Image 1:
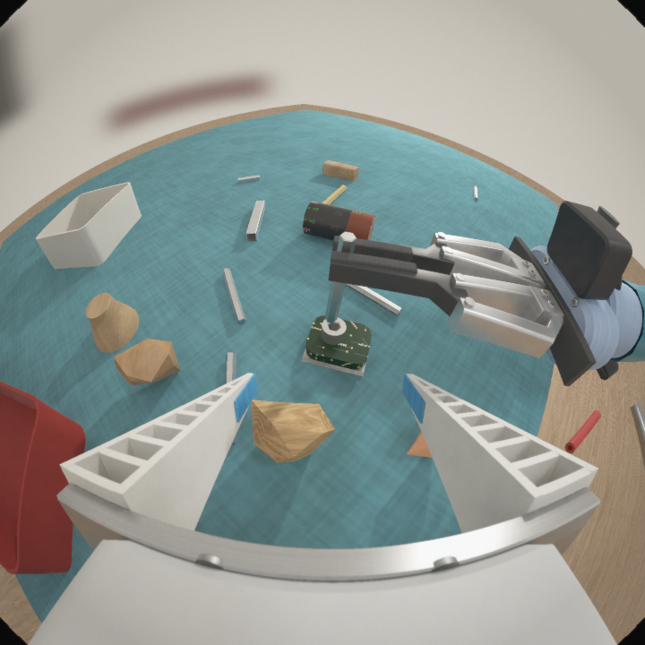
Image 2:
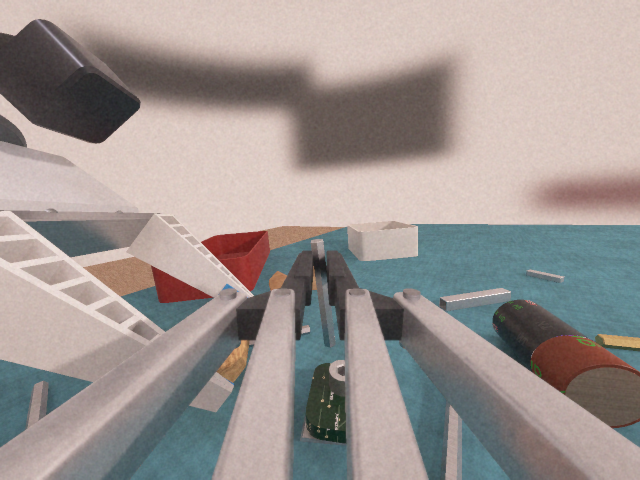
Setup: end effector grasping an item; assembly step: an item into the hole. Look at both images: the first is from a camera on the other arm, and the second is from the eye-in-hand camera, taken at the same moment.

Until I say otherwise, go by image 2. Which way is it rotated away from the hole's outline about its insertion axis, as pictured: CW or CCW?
CCW

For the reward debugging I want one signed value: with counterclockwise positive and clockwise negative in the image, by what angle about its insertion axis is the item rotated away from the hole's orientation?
8°

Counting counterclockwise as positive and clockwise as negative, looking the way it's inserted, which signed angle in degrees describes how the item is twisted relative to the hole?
8°

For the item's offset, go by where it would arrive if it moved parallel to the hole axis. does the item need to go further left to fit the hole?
no

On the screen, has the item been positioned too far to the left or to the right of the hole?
It has been positioned too far to the left.

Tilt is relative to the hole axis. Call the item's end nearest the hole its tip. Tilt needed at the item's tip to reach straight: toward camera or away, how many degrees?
Toward, 3°

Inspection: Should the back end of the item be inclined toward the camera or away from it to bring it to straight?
The back end should be inclined 3° away from the camera.

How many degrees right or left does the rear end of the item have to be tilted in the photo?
7° right.

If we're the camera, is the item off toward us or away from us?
away from us
